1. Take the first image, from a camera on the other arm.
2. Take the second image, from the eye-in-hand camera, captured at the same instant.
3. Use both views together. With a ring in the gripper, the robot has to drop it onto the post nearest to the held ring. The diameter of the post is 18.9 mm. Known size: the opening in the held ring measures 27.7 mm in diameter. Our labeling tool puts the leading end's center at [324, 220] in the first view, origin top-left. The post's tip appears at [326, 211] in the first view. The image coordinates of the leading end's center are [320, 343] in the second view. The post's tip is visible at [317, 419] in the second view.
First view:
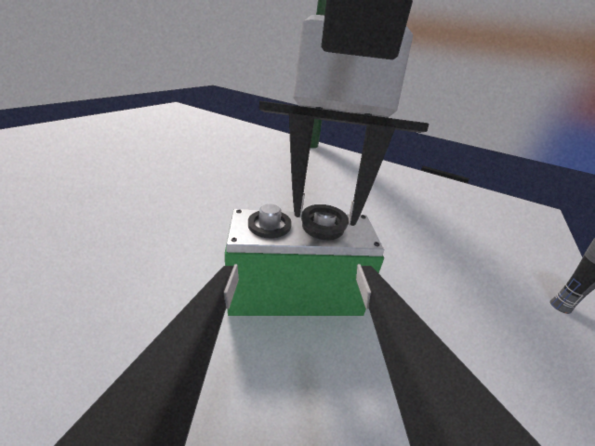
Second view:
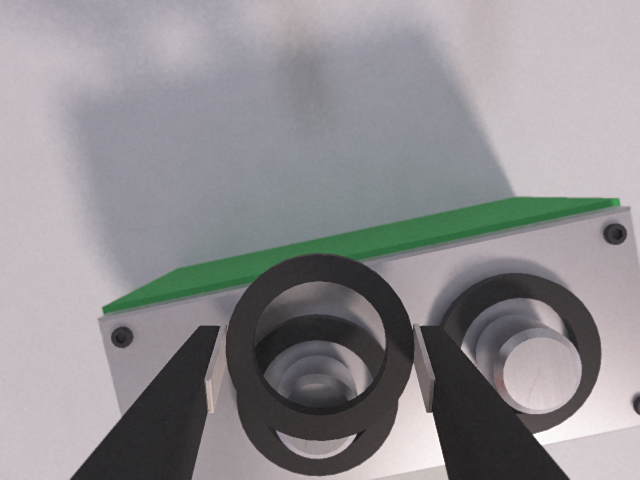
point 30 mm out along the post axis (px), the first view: [331, 179]
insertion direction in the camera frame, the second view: [0.00, -0.08, 1.00]
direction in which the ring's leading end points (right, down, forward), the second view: [0.00, -0.07, 1.00]
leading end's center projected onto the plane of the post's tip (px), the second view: [320, 343]
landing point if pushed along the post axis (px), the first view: [324, 221]
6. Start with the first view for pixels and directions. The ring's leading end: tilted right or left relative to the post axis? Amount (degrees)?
0 degrees
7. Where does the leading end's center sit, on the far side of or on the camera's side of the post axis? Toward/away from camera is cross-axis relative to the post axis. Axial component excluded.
camera's side
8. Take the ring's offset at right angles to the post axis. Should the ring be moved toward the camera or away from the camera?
away from the camera
